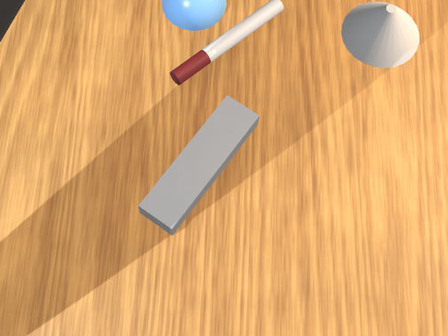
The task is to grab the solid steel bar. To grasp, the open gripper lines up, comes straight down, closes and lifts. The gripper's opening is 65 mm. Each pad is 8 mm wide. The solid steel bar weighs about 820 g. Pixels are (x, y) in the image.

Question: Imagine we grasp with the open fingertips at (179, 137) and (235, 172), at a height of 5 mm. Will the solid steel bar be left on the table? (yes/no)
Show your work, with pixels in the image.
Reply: Way in: clear.
The fingers overlap it by 15 mm from their tips.
Width at the pads: 37 mm
Once gripped, the pads press on it head-on.
Weight: about 820 g
Center of mass: (200, 163), 12 mm horizontally from the middle of where it's gripped
The pads can hold that.
Answer: no
